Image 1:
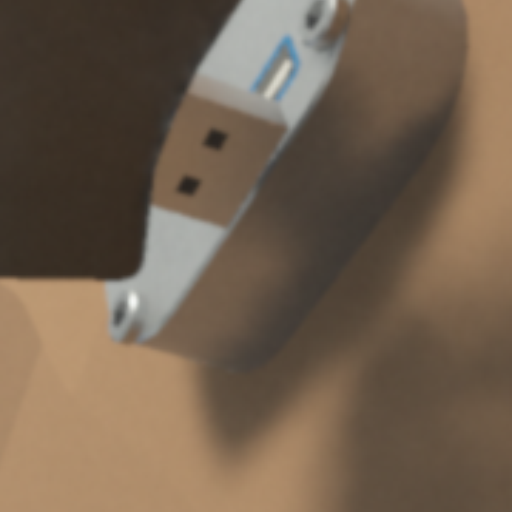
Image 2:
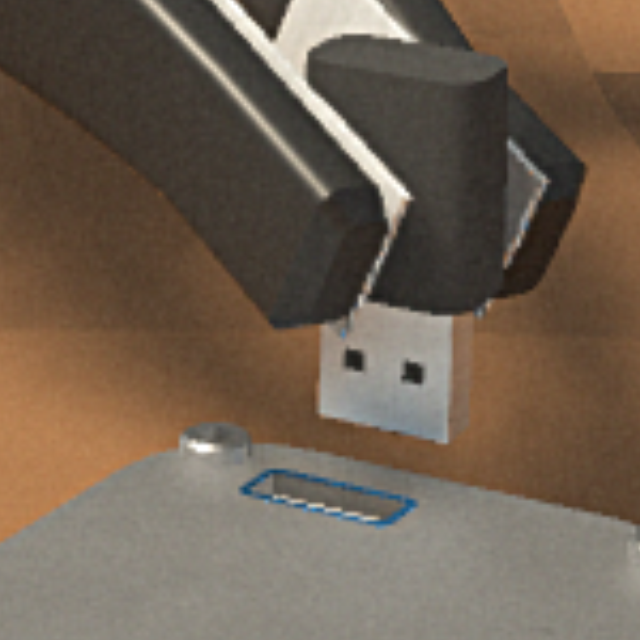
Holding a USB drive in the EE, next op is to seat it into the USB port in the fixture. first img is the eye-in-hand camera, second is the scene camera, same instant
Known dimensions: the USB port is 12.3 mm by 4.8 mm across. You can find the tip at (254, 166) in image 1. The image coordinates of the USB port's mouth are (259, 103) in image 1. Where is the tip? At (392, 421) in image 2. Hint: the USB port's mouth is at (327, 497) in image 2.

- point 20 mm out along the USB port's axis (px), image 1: (72, 35)
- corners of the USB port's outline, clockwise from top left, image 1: (285, 40), (296, 68), (233, 164), (225, 135)
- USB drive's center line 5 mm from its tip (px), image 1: (205, 150)
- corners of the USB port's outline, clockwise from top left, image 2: (246, 491), (275, 472), (409, 502), (382, 523)
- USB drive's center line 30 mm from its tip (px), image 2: (405, 77)
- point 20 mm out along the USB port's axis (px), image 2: (331, 260)
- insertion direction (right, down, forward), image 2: [0.00, 0.98, 0.19]
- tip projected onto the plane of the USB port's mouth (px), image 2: (392, 453)
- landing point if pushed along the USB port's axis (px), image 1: (280, 175)
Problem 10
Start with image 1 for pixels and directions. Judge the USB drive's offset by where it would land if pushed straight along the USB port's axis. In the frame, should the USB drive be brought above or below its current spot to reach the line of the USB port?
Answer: Above
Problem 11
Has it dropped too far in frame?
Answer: Yes
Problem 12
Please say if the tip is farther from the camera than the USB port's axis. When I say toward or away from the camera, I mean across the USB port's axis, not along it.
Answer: no
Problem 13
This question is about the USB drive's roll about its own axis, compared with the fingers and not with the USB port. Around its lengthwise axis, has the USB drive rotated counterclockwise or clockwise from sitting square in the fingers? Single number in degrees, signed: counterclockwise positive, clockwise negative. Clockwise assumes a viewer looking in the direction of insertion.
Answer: 24.6
